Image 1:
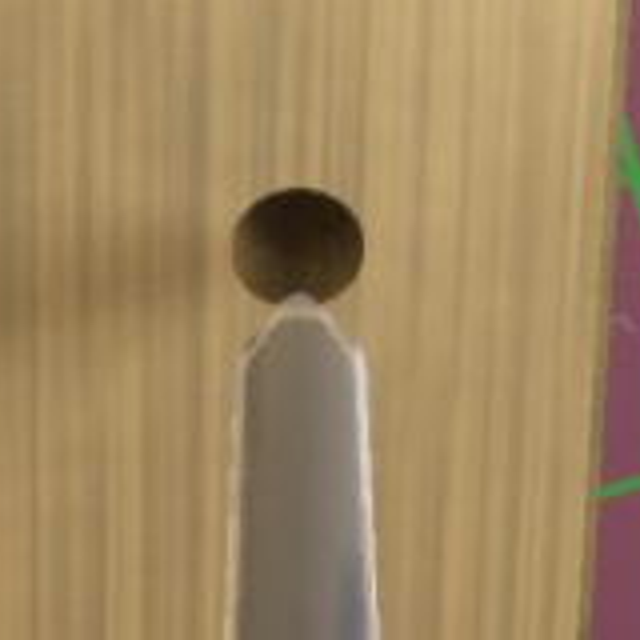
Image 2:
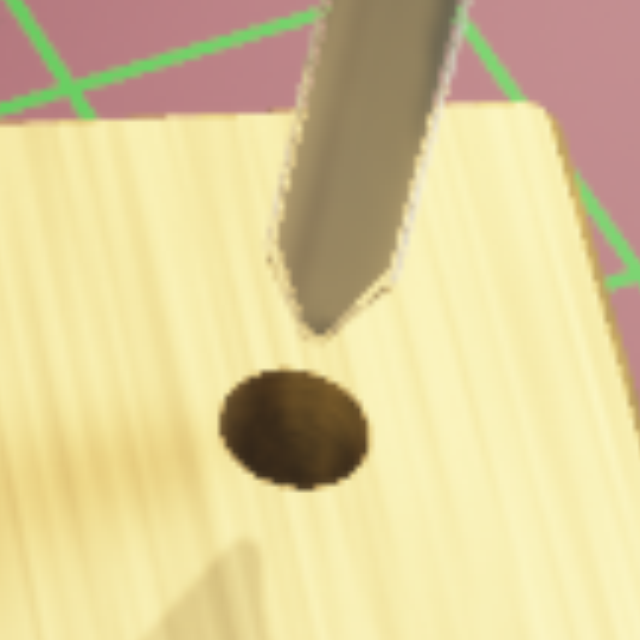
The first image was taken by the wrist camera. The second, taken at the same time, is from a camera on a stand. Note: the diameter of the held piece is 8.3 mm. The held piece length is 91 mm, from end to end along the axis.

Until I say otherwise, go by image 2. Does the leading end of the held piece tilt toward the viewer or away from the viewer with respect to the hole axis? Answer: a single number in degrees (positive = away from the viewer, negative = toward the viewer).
1
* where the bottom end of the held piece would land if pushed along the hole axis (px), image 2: (293, 419)
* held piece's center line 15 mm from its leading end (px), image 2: (353, 170)
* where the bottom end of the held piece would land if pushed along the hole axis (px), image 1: (298, 239)
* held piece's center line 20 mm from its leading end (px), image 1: (300, 502)
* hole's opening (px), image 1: (297, 248)
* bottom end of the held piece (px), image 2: (314, 330)
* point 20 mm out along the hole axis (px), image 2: (345, 214)
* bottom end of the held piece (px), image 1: (299, 306)
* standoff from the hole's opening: 9 mm
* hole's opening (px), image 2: (294, 428)

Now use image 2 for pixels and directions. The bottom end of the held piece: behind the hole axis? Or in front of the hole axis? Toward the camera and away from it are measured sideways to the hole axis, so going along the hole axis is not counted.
behind

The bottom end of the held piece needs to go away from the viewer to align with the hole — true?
no
